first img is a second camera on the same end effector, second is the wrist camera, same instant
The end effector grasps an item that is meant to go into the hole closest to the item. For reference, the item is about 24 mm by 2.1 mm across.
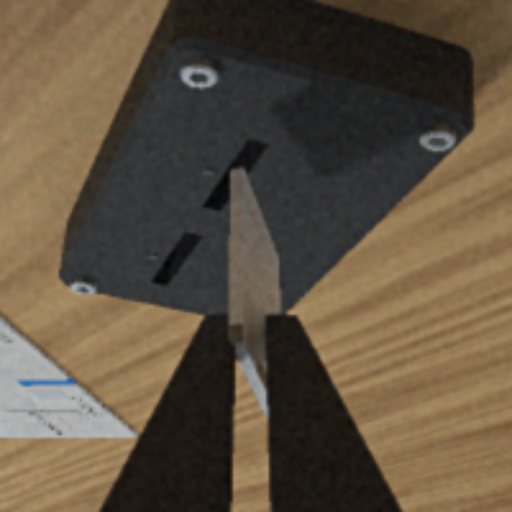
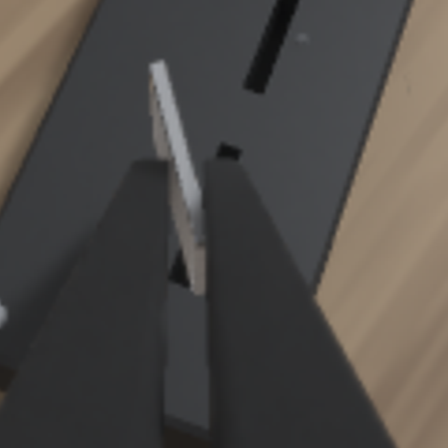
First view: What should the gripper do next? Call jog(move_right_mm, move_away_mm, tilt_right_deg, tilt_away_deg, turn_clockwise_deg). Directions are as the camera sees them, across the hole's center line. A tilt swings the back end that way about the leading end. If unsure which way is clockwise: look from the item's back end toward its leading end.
jog(-4.3, 5.7, -4, 11, 34)

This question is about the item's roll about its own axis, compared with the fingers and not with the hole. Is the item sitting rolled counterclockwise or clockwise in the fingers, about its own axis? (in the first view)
counterclockwise
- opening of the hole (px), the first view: (233, 177)
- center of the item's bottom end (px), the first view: (256, 215)
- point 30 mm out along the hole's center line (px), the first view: (218, 339)
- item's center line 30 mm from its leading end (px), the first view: (256, 372)
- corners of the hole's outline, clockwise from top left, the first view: (248, 138), (269, 144), (220, 211), (201, 206)
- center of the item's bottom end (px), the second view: (180, 215)
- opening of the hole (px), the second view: (205, 213)
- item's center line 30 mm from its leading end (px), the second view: (179, 155)
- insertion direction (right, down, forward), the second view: [-0.08, 0.45, 0.89]
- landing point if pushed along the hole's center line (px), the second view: (176, 244)
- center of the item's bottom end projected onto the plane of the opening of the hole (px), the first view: (260, 162)

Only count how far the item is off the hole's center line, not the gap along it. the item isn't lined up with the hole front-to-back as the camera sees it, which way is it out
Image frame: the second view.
forward, toward the camera
